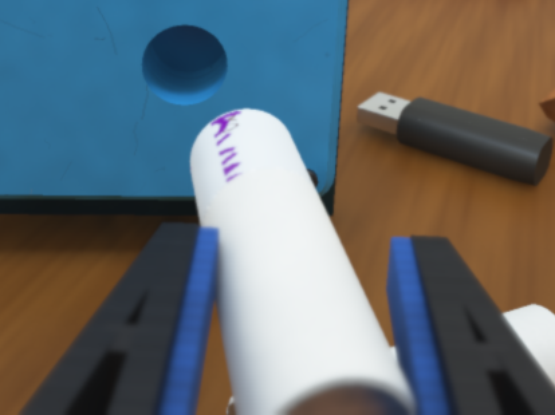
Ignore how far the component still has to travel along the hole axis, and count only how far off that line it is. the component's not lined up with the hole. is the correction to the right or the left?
to the left
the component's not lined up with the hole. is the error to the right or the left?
to the right
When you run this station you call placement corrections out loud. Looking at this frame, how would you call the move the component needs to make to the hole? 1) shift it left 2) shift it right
1
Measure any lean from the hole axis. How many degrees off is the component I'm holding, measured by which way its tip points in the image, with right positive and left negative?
-8°
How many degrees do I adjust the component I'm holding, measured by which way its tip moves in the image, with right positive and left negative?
8°
